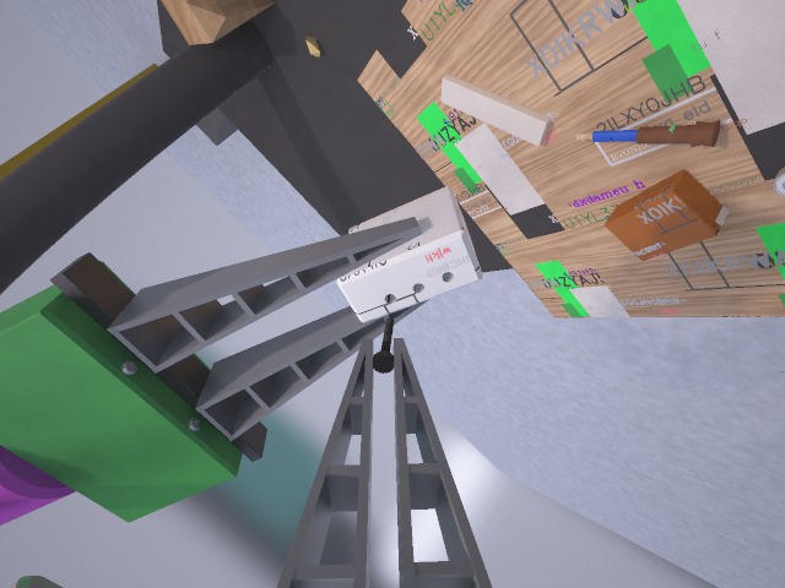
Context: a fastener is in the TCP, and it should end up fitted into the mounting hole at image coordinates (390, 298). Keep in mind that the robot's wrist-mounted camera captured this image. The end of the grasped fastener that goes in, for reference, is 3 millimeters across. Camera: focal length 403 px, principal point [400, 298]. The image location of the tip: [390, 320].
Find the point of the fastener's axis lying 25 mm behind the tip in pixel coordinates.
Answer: [383, 363]
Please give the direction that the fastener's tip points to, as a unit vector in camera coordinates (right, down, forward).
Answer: [0.06, -0.49, 0.87]
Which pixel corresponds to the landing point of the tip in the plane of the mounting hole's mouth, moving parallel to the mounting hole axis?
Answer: [390, 317]
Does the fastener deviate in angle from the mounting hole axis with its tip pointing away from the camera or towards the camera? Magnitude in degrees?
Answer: away, 5°
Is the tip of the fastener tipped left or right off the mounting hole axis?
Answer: right
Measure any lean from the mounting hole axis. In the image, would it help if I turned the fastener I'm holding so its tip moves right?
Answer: No
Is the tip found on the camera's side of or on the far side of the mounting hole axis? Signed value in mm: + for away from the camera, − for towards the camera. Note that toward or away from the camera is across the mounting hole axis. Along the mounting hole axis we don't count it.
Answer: 8.1
